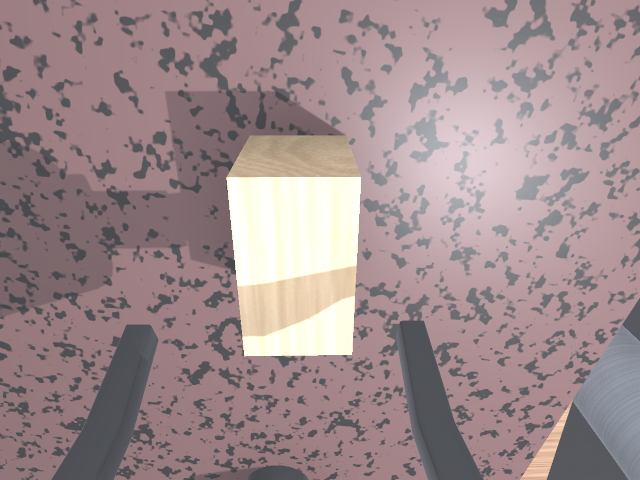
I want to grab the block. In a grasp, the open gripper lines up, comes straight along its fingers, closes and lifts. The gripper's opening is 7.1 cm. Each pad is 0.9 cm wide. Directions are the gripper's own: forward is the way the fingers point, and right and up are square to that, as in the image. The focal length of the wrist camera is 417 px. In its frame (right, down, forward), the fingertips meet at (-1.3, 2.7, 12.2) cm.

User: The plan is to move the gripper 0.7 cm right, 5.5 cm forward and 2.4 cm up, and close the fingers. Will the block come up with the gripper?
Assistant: Yes.

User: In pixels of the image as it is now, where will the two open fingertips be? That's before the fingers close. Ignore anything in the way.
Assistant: (196, 152) and (404, 151)

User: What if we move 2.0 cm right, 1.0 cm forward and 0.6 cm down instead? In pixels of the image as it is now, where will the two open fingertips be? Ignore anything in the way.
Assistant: (231, 313) and (452, 310)

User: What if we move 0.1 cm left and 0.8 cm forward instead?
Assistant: (158, 310) and (390, 307)
